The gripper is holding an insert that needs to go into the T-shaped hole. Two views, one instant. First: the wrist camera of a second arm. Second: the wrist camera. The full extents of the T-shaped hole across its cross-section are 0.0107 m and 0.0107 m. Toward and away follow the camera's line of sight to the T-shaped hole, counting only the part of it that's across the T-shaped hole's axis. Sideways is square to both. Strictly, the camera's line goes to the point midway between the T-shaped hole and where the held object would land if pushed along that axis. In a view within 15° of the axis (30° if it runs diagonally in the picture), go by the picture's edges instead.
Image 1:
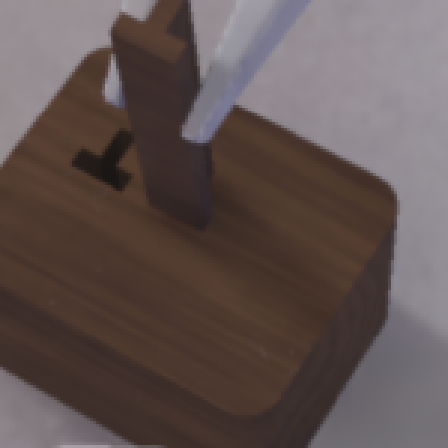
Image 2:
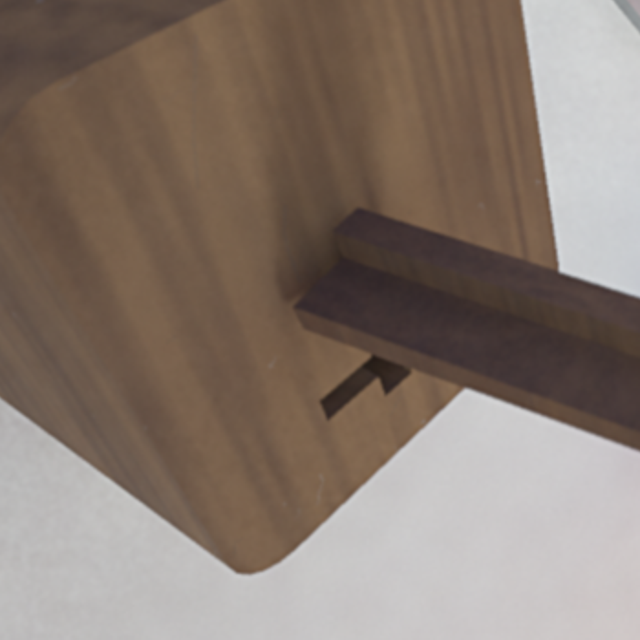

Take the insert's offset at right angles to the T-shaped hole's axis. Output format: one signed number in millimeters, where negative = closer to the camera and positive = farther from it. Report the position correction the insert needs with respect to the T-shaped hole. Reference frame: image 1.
10

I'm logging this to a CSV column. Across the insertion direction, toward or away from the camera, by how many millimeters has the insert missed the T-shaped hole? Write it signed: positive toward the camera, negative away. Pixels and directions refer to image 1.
10

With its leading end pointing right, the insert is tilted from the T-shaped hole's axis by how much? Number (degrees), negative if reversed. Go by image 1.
+2

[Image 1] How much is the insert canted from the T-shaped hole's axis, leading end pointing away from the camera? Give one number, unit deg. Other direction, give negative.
+8

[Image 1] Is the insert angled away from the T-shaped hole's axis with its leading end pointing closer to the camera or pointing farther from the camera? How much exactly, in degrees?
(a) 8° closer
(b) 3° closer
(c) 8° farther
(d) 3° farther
c

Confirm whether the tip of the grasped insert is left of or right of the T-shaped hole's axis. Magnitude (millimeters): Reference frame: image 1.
right, 12 mm

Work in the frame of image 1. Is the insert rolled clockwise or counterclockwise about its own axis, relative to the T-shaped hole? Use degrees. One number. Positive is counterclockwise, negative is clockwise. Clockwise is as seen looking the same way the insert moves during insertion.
+2
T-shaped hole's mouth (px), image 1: (112,155)
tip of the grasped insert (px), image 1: (191,193)
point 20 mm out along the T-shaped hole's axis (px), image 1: (103,93)
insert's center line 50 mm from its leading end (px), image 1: (169,70)
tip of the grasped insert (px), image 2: (336,279)
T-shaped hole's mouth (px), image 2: (364,375)
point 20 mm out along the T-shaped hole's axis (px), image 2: (507,461)
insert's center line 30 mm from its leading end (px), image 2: (605,372)
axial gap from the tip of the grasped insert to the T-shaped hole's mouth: 1 mm
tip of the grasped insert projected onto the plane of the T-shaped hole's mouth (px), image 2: (328,275)
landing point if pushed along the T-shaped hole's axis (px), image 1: (191,196)
